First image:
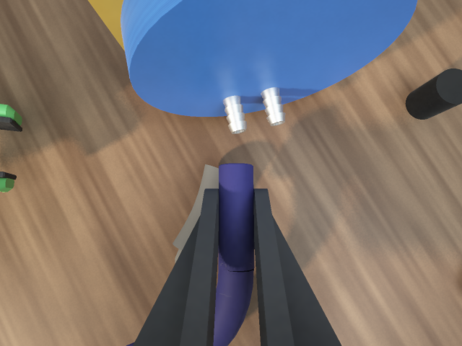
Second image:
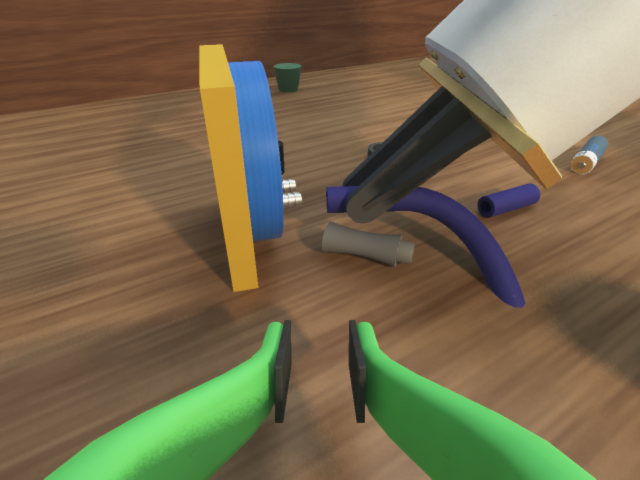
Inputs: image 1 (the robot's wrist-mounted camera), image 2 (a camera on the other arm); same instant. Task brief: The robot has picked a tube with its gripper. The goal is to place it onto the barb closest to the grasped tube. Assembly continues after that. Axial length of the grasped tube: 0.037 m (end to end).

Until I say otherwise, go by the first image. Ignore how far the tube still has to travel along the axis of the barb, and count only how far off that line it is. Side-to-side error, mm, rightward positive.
-4 mm
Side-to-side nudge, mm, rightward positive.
4 mm
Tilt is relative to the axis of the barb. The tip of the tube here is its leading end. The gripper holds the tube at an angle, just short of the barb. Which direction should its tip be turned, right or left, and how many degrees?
Left, 12 degrees
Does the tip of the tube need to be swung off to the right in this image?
No.
